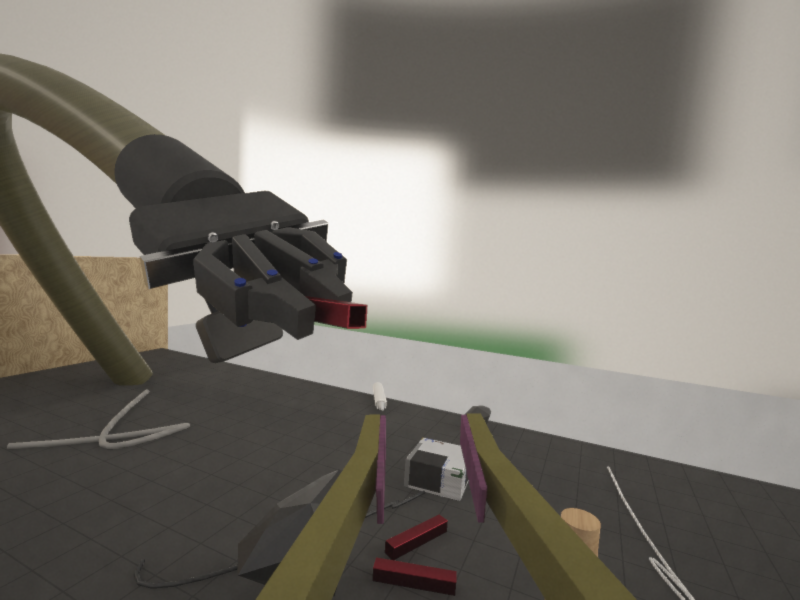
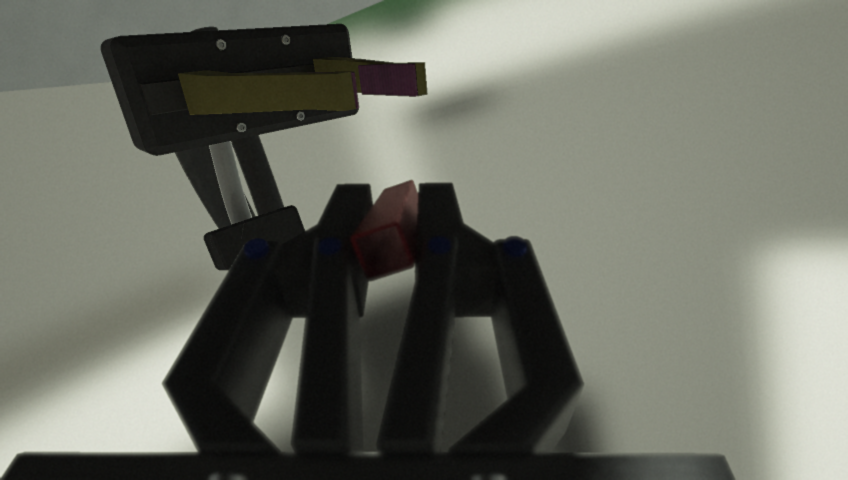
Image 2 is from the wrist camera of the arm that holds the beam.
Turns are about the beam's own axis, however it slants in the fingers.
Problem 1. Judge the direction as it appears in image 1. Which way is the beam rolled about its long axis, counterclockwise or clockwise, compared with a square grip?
Clockwise
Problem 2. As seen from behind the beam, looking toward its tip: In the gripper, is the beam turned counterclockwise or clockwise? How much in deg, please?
18.1° counterclockwise
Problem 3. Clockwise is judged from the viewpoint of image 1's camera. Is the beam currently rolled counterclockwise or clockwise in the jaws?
Clockwise
